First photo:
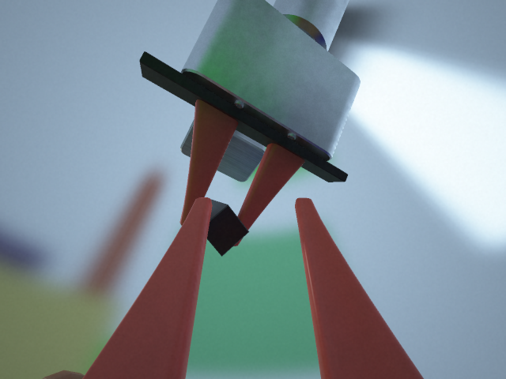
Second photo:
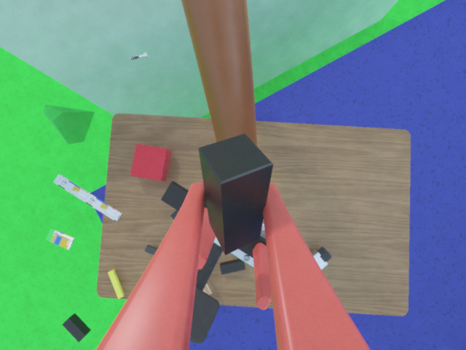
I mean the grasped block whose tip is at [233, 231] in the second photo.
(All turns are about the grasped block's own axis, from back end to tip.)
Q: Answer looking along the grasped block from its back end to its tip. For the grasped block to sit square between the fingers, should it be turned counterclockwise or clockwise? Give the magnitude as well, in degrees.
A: clockwise, 27°
